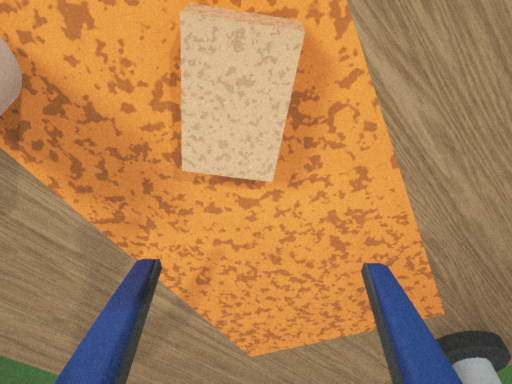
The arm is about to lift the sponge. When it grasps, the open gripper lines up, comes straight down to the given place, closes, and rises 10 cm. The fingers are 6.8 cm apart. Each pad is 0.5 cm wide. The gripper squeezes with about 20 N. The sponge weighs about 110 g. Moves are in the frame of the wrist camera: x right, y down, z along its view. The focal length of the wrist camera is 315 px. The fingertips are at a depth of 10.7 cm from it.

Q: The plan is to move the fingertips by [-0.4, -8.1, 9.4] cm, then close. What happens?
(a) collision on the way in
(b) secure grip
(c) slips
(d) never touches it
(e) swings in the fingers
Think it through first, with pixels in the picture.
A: Open fingertips: [199, 102] and [306, 103]
Their height above the table: -0.2 cm
Way in: a finger hits the sponge at [189, 118].
Answer: a

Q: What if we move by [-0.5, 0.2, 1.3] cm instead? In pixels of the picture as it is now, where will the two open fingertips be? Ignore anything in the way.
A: [159, 261] and [338, 264]

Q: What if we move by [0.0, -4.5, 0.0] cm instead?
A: [161, 129] and [362, 131]
